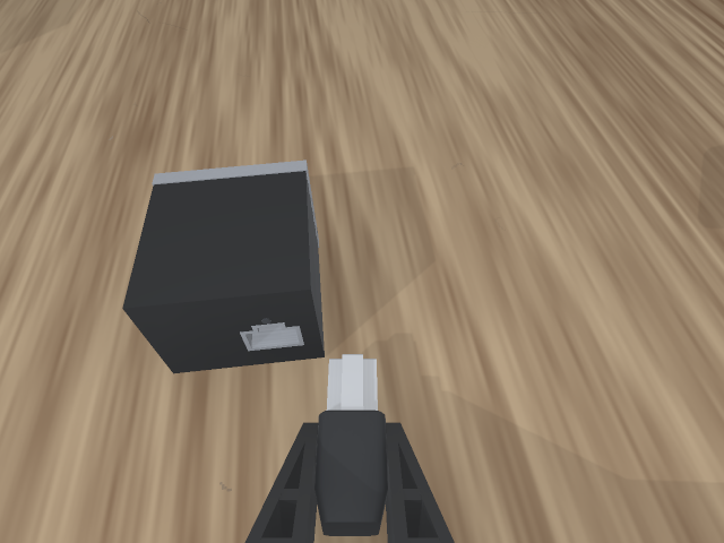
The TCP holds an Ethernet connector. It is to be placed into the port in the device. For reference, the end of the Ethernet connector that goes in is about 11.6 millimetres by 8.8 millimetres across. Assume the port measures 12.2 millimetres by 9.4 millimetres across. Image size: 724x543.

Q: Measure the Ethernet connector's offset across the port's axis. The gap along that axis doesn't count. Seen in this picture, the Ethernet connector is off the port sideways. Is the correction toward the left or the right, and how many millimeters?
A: Toward the left, 19.5 mm
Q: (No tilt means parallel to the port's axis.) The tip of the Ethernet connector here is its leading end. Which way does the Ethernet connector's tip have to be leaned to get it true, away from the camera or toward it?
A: Toward
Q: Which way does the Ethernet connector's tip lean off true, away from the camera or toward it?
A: Away
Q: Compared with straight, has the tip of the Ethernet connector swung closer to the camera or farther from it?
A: farther
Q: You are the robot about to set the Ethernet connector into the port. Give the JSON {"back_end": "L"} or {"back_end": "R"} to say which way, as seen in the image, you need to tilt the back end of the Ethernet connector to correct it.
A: {"back_end": "R"}
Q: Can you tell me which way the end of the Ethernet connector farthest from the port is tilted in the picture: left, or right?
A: Left
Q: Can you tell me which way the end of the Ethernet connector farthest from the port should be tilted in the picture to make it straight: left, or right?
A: Right
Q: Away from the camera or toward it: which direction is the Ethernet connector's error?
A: Away from the camera.
